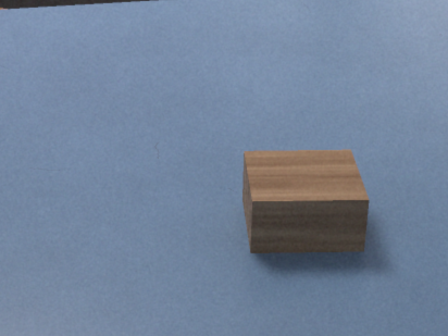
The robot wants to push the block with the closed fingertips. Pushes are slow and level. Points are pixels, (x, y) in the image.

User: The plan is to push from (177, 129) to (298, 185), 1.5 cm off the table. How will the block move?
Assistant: It slides, and turns counterclockwise by about 10° (seen from above).
